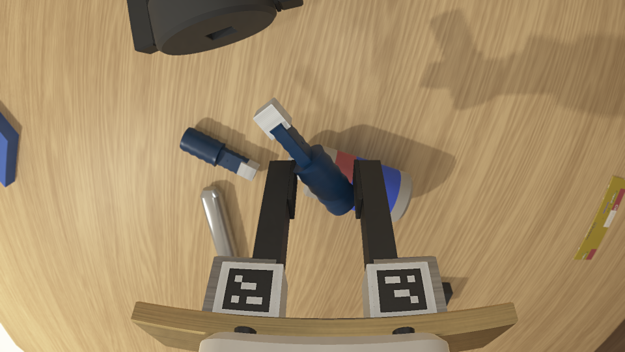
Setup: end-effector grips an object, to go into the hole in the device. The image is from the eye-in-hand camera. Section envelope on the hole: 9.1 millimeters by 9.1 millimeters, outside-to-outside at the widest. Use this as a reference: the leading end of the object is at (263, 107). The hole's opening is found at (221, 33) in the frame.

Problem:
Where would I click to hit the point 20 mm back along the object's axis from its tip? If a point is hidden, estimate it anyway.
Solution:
(301, 151)
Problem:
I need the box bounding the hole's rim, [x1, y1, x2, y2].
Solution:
[204, 26, 237, 40]
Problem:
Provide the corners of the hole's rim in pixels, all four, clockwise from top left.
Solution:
(204, 36), (231, 26), (237, 31), (213, 40)
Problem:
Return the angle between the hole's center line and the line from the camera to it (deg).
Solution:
74
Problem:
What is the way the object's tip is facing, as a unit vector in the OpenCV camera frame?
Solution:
[-0.60, -0.69, -0.41]
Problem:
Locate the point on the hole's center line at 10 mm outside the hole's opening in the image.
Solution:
(229, 61)
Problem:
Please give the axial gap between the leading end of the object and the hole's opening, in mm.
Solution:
28
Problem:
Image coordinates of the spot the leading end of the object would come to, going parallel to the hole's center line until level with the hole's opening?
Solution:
(241, 26)
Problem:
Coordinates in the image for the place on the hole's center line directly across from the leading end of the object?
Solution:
(244, 113)
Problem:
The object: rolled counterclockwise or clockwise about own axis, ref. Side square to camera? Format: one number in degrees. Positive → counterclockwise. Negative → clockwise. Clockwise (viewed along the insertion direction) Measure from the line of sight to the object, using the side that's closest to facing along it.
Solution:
18
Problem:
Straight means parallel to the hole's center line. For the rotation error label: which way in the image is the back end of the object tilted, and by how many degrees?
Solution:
Right, 24°
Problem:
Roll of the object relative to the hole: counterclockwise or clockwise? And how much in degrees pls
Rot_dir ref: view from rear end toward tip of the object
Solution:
7° counterclockwise
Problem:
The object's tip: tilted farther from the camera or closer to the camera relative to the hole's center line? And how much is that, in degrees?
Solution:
9° closer
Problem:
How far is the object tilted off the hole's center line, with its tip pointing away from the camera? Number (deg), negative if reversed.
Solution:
-9
